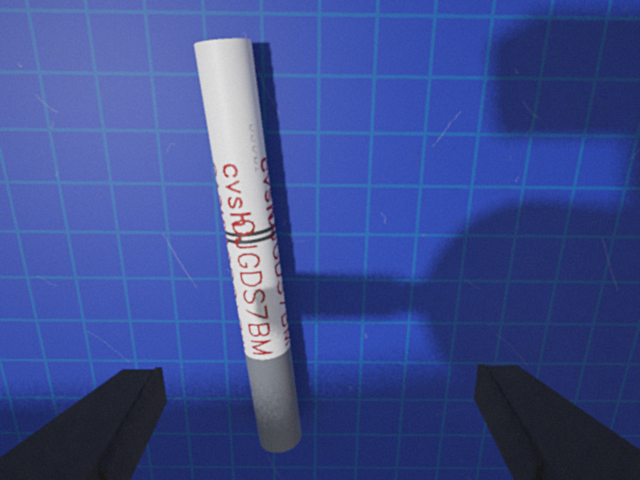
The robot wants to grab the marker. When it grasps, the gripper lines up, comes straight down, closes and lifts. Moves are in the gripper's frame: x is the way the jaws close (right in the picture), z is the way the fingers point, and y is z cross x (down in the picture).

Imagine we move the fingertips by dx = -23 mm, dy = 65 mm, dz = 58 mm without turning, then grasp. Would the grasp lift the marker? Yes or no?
Yes

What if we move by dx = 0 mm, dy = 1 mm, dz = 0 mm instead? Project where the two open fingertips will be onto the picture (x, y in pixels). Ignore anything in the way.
[165, 388] and [474, 384]
